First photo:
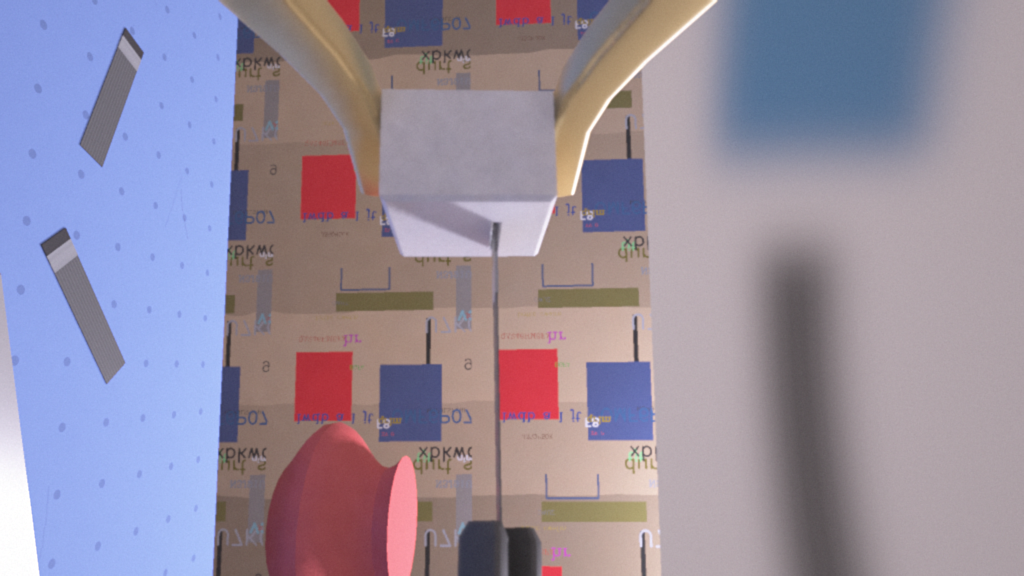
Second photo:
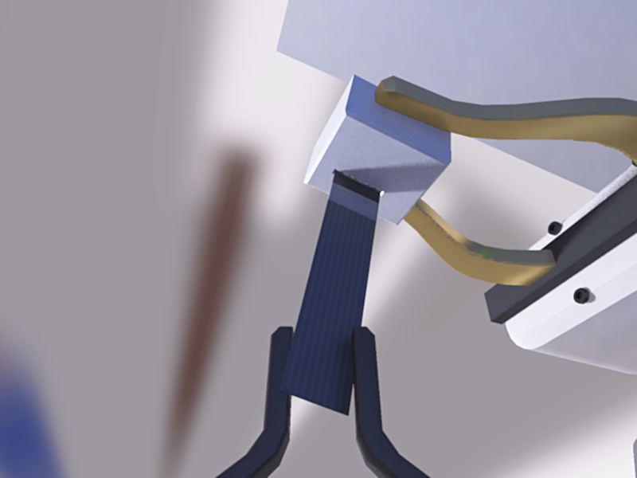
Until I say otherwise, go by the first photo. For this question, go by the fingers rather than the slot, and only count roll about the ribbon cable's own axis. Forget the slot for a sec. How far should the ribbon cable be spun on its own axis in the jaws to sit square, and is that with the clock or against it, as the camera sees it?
24 degrees against the clock
